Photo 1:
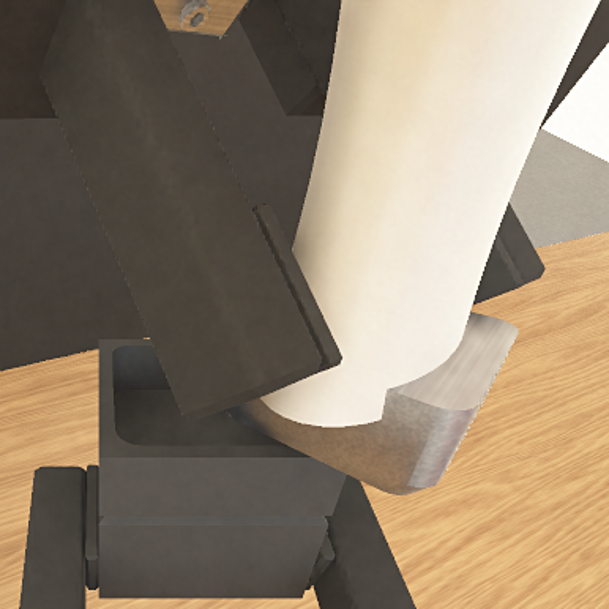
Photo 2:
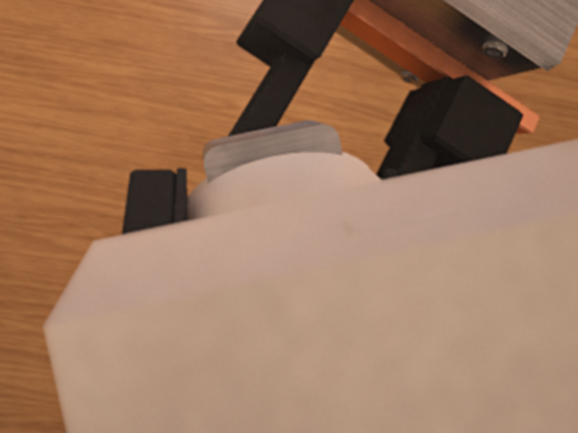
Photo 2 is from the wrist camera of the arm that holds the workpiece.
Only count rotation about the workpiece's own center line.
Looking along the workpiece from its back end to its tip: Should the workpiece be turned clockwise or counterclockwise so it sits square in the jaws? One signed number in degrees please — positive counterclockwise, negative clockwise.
-12
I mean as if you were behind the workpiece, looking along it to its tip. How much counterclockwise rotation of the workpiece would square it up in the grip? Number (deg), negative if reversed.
-12
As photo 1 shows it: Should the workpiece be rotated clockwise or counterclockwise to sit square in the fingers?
clockwise
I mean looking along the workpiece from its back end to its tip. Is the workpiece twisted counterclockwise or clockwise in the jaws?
counterclockwise
